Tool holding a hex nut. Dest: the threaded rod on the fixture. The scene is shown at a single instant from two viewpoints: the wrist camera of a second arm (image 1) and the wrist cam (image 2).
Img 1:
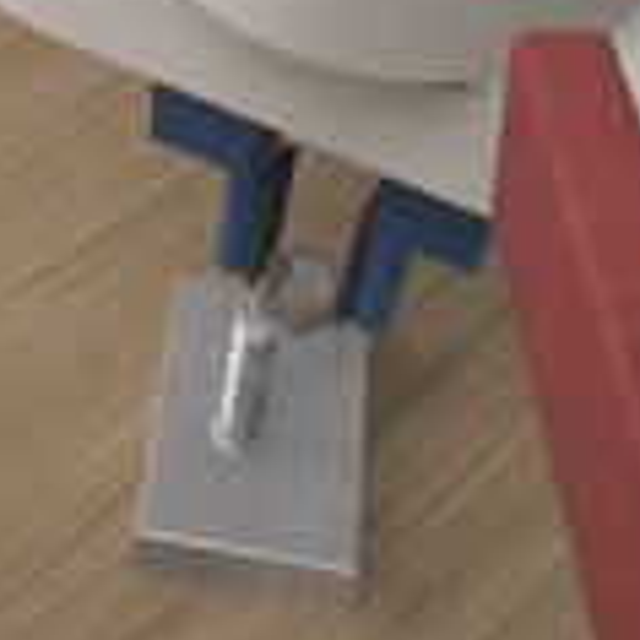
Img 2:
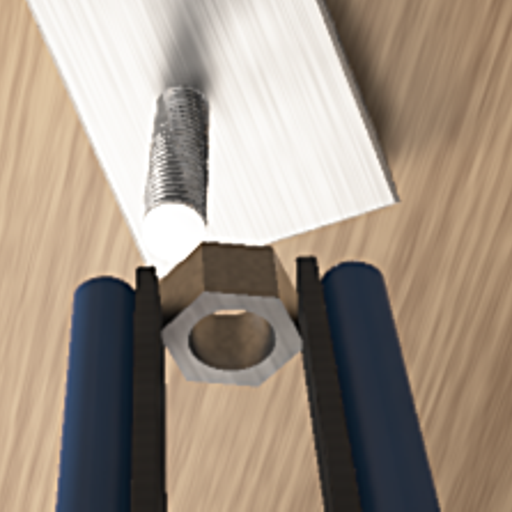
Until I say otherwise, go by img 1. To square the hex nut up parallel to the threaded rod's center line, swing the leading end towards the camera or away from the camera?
Towards
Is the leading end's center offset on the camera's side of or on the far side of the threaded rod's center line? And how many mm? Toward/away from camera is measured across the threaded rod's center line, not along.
2 mm to the camera's side
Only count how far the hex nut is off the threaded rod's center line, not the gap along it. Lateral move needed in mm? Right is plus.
-6 mm
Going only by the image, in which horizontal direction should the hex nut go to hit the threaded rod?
Leftward
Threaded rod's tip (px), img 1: [259, 321]
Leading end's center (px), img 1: [298, 300]
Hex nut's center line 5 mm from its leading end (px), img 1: [302, 284]
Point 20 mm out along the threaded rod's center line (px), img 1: [278, 236]
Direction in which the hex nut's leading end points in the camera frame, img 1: [-0.05, 0.63, 0.77]
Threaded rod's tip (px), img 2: [174, 232]
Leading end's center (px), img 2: [227, 285]
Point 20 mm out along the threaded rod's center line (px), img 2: [165, 354]
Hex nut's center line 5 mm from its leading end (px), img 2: [230, 325]
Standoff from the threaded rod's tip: 9 mm
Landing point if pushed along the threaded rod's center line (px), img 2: [227, 236]
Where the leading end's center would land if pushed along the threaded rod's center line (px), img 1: [290, 337]
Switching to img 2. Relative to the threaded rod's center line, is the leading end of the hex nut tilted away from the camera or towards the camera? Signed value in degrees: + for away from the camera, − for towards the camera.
-12.6
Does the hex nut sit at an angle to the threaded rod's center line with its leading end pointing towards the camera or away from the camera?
Towards
